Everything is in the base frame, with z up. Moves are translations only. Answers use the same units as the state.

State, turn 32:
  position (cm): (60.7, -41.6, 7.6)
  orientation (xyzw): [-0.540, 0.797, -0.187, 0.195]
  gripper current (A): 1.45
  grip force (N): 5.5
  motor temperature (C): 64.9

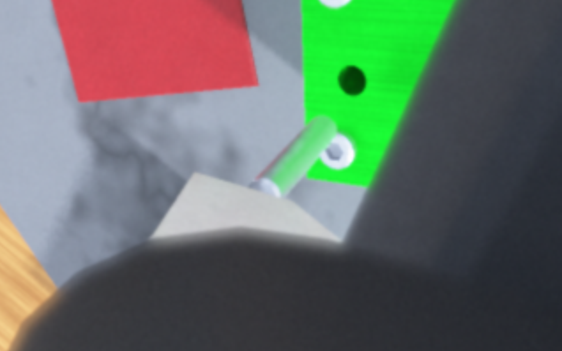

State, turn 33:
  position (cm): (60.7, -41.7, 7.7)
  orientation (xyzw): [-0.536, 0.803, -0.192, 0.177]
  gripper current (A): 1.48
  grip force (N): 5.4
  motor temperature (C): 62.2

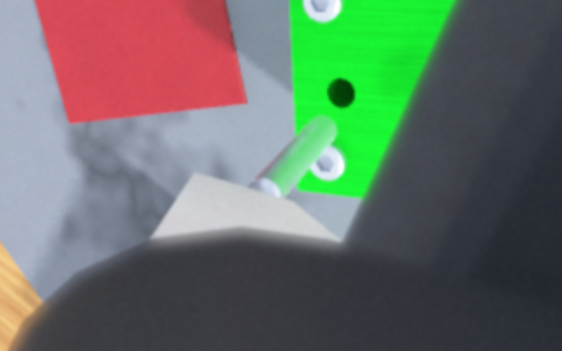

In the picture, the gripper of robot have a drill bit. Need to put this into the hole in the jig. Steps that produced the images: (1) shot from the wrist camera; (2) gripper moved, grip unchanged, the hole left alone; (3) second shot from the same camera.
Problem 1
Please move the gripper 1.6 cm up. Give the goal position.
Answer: (60.7, -41.7, 9.3)
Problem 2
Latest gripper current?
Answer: 1.48 A
